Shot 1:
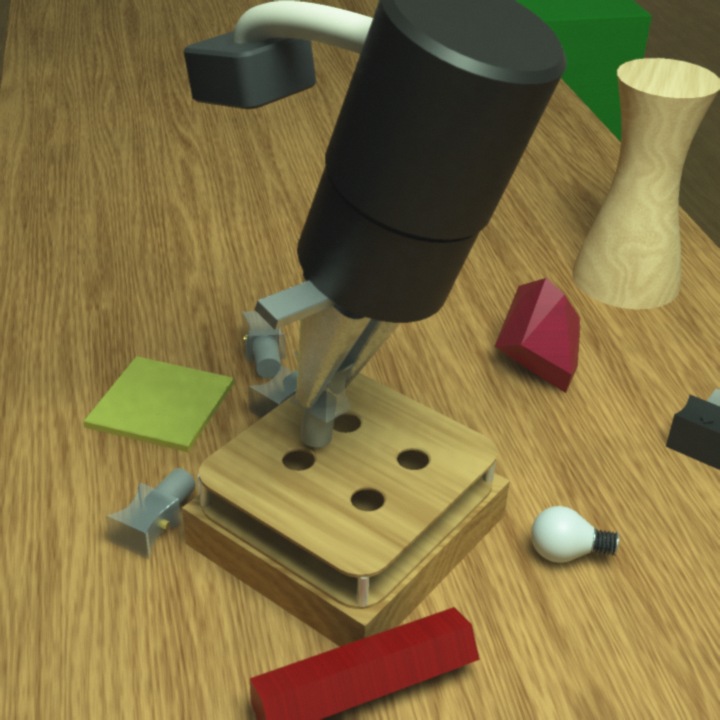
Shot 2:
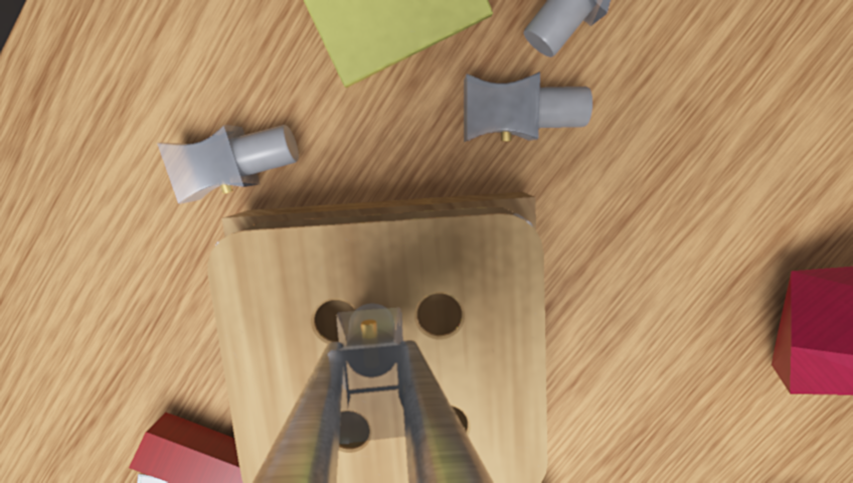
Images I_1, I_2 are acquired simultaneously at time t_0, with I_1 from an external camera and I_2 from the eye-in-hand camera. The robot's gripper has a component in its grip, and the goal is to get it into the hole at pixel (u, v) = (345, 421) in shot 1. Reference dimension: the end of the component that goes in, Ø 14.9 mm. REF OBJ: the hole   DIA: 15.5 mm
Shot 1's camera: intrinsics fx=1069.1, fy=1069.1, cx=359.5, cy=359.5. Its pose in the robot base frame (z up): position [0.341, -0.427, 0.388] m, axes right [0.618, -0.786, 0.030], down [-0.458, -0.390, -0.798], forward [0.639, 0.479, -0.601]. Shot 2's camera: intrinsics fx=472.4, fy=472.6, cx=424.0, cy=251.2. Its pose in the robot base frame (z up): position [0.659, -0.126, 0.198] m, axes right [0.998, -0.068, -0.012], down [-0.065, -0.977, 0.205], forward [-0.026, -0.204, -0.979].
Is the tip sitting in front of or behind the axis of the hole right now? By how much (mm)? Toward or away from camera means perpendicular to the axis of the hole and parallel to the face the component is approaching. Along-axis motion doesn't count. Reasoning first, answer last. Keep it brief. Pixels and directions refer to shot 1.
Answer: Shot 1: tip at (316, 438), hole at (345, 421)
Shot 2: tip at (371, 324), hole at (439, 315)
Let g be the gap along the axis, d the offset away from shot 1's camera, and s the offset to the right in shot 1
s ≈ -14.0 mm
In shot 1 it looks -8.5 mm out along the axis: 0.76 g + 0.65 d + 0.01 s = -8.5
In shot 2 it looks 1.6 mm out along the axis: 0.34 g - 0.6 d + 0.73 s = 1.6
Solving: g = 3.9 mm, d = -17.5 mm
Answer: in front, 17.5 mm
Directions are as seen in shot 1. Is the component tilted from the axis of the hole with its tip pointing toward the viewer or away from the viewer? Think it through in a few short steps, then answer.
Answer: Tip at (316, 438)
20 mm back along its center line: (320, 404)
If it were straight, that would be at (316, 406)
The difference has a component of 2.3 px away from the viewer
At about 1.36 px/mm, that's 2.3 / 1.36 = 1.7 mm
Its rear end leans asin(1.7 / 20) = 5° that way, so its tip points toward the viewer
Answer: toward
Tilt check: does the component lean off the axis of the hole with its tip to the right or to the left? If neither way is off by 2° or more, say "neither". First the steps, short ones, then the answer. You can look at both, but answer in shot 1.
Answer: Tip at (316, 438)
20 mm back along its center line: (320, 404)
If it were straight, that would be at (316, 406)
The difference has a component of 3.7 px to the right
At about 2.15 px/mm, that's 3.7 / 2.15 = 1.7 mm
Its rear end leans asin(1.7 / 20) = 5° that way, so its tip points to the left
Answer: left
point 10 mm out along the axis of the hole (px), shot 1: (345, 405)
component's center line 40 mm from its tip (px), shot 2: (372, 382)
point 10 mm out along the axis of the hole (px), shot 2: (440, 326)
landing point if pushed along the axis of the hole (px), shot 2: (373, 320)
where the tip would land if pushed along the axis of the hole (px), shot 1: (316, 444)
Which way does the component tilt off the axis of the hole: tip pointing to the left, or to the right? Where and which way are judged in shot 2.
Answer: left
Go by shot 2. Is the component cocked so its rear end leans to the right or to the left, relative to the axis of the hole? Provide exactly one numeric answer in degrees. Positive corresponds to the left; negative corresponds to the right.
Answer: -7
